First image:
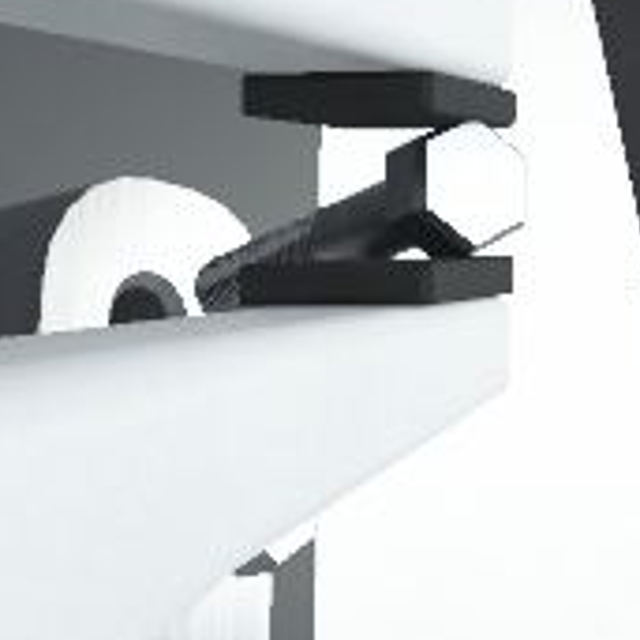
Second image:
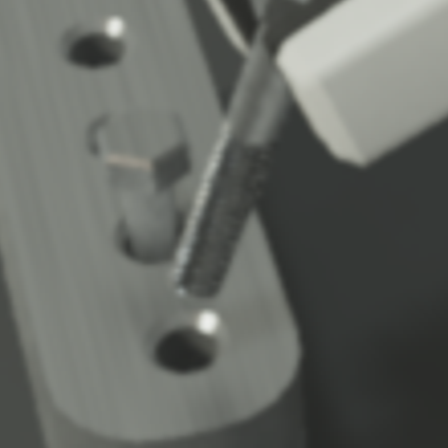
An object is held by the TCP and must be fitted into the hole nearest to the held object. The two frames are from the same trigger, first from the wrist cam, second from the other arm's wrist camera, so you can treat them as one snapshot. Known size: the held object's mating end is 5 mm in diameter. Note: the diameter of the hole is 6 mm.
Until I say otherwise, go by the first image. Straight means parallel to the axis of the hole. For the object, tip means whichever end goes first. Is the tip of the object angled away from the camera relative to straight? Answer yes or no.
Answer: yes
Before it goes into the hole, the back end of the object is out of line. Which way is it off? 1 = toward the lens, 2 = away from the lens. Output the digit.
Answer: 1
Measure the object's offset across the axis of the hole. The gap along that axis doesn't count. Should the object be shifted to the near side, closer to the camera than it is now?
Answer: No
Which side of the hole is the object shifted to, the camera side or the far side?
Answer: The camera side, 0.7 mm.
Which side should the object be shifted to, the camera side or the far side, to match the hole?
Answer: The far side, 0.7 mm.
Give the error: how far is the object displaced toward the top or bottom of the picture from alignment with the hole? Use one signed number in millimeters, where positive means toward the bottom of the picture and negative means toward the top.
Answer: -1.3 mm
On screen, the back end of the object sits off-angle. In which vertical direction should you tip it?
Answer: Down
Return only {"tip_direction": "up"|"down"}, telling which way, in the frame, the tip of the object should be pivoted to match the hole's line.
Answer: {"tip_direction": "up"}
